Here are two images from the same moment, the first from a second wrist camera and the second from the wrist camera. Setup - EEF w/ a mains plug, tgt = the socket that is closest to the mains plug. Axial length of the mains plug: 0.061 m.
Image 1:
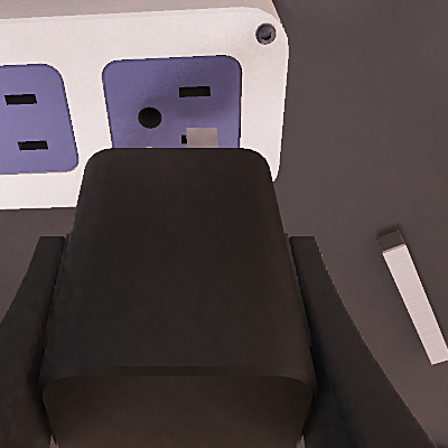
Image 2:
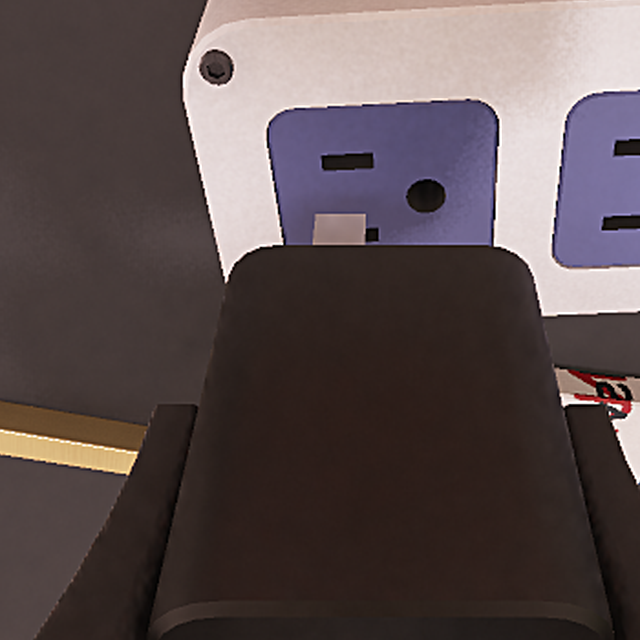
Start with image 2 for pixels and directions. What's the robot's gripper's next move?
Swing the mains plug's rear end 3° away from the viewer, pivoting on its leading end. Turn it 3° anticlockwise, as seen from its rear end. Move the mains plug 0.9 mm to the right and 0.8 mm away from the viewer. Then slide it straight in.
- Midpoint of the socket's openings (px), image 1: (174, 116)
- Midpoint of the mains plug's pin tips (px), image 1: (177, 154)
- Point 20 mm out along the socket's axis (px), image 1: (172, 163)
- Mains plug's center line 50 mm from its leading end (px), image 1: (177, 350)
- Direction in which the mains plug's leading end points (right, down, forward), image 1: [0.00, -0.67, 0.74]
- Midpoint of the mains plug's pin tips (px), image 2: (380, 258)
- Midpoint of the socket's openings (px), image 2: (386, 198)
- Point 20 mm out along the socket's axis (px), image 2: (388, 284)
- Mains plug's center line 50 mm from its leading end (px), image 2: (380, 578)
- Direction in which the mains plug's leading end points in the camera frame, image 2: [0.00, -0.67, 0.74]
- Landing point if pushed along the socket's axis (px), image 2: (379, 194)
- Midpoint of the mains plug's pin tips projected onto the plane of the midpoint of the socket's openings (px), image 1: (177, 119)
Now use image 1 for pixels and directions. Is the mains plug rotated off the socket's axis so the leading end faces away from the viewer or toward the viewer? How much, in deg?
Toward, 3°
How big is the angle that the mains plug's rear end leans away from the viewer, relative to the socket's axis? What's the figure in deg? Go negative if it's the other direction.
+3
